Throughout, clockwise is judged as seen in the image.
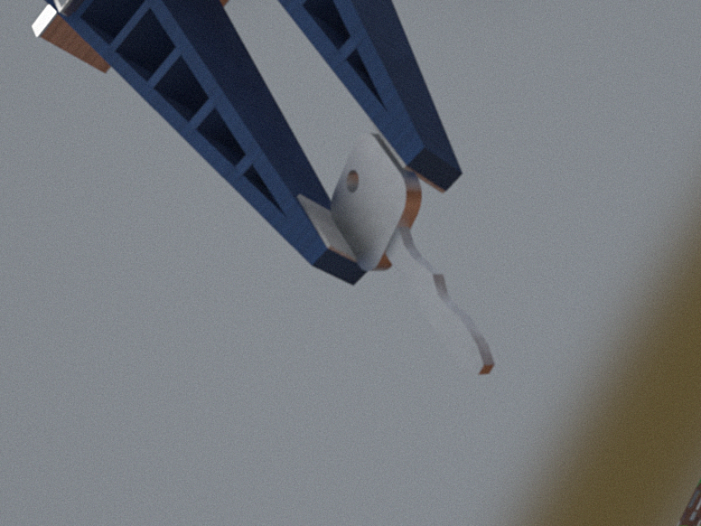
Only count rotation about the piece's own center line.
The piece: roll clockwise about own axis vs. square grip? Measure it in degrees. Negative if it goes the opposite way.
-24
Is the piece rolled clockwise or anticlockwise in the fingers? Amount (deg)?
Anticlockwise, 24 deg
